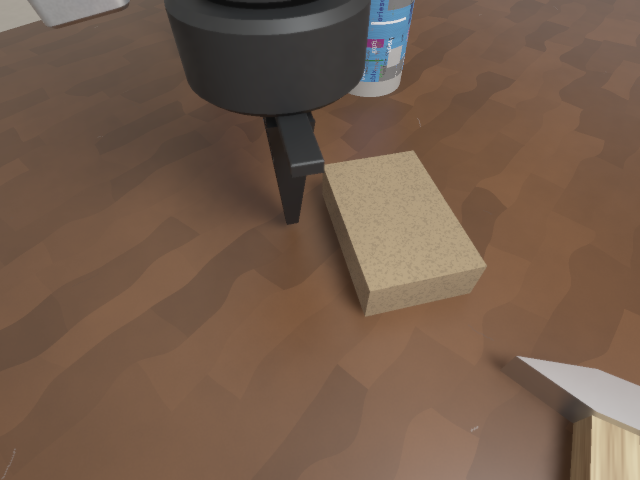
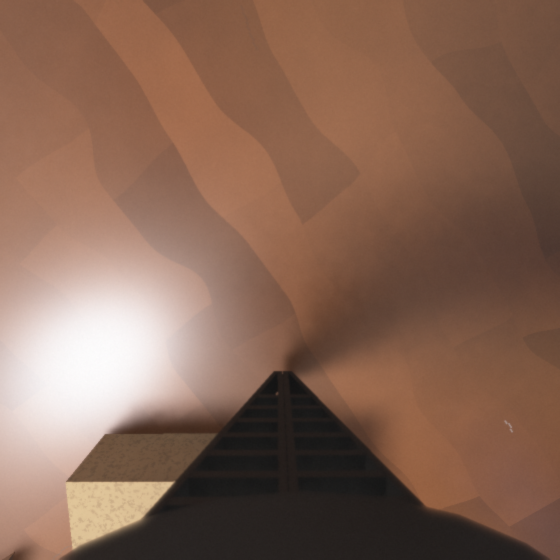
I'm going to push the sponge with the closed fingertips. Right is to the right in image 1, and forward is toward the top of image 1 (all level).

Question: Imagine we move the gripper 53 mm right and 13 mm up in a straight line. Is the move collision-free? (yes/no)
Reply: no
